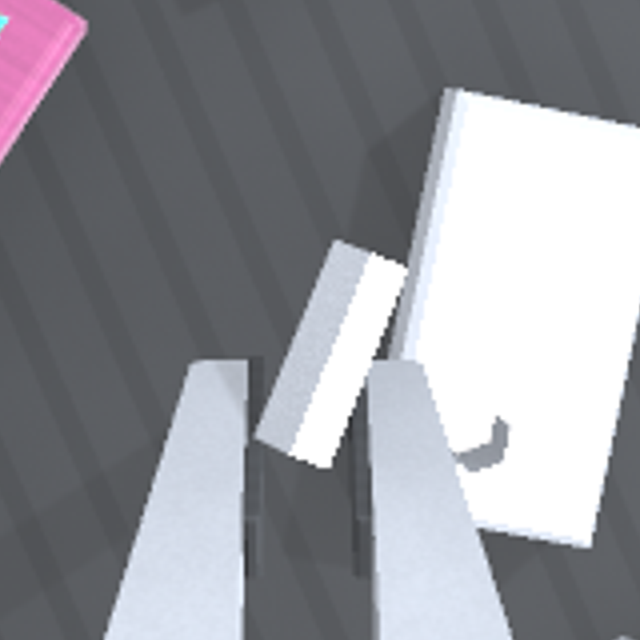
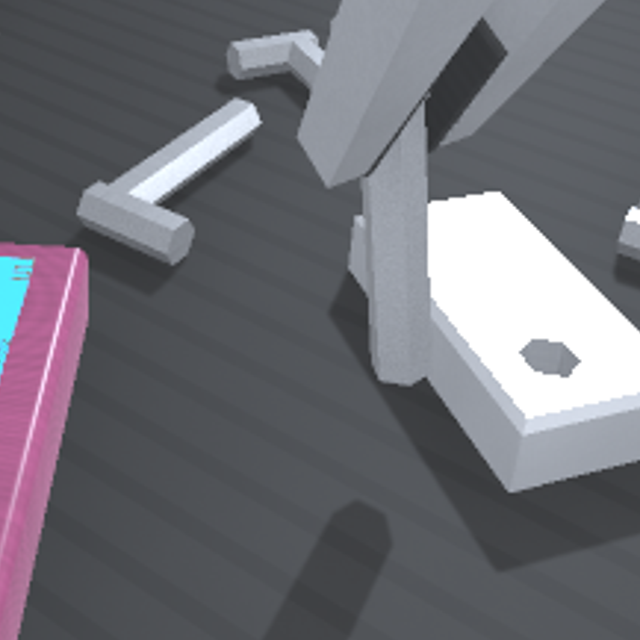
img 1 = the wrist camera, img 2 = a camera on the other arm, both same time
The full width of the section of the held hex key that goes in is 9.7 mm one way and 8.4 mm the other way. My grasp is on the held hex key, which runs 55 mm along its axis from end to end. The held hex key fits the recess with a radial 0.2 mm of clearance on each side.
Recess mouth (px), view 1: [477, 438]
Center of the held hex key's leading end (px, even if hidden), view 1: [308, 384]
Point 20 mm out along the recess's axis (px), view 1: [504, 476]
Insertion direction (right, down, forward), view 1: [-0.07, -0.02, 1.00]
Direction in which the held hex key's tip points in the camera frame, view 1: [-0.01, 0.14, 0.99]
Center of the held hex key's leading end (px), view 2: [401, 370]
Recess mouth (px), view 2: [549, 357]
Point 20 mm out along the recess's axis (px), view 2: [573, 256]
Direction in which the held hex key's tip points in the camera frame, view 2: [0.10, 0.91, 0.40]
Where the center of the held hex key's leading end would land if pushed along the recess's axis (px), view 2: [401, 374]
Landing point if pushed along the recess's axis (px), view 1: [307, 383]
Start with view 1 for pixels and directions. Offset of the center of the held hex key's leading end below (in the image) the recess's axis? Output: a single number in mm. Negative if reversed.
-8.1
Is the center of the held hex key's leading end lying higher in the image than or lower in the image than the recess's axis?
Higher
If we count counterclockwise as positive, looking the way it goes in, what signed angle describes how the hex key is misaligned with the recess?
-11°
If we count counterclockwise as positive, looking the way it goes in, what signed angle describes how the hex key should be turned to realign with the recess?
11°
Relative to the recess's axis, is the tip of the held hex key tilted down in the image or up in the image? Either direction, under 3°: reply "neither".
Down
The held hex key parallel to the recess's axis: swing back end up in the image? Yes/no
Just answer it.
No
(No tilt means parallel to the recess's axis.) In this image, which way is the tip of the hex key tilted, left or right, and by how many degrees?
Right, 4 degrees
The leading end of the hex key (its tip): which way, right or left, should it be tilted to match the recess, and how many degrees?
Left, 4°
